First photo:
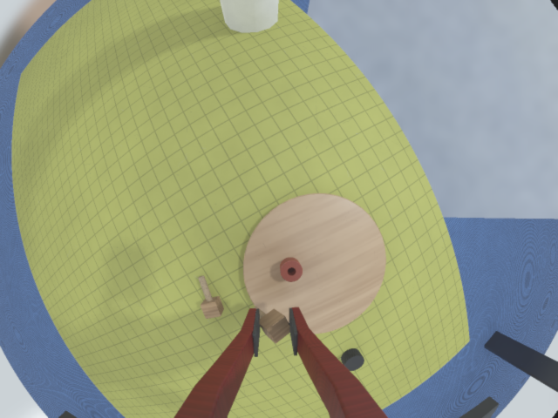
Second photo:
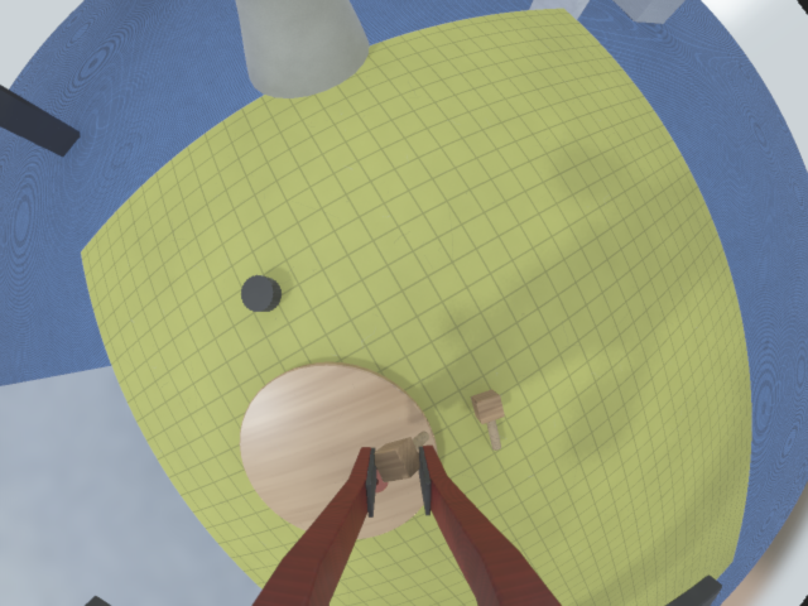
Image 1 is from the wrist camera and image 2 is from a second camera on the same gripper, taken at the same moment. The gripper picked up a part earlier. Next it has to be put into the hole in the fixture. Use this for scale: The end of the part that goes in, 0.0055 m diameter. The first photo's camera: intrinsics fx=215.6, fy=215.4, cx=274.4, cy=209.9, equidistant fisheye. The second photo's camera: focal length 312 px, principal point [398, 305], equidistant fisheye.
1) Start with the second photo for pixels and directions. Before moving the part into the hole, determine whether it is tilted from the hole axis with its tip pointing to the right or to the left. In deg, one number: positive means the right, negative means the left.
29
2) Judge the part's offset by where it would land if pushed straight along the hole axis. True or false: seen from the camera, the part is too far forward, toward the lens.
True
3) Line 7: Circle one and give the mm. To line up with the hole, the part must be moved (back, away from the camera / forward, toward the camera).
Back, away from the camera, 28 mm
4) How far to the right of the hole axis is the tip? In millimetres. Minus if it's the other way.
27
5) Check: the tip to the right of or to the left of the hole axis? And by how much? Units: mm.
27 mm right
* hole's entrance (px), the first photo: [291, 271]
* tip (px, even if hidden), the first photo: [255, 310]
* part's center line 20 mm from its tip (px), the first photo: [268, 320]
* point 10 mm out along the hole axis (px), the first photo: [293, 275]
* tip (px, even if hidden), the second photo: [424, 435]
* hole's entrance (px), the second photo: [373, 481]
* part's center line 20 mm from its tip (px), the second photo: [406, 452]
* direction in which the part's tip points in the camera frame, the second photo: [0.47, -0.01, 0.88]
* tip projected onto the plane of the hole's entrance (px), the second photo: [424, 433]
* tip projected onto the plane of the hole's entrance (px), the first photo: [255, 308]
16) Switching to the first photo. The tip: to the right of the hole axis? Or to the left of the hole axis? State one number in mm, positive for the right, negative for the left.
-27
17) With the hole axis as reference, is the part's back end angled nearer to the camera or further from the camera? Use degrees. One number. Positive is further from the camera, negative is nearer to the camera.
-1
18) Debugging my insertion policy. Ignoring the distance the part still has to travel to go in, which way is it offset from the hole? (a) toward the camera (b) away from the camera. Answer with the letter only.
b
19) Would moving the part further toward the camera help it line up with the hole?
Yes
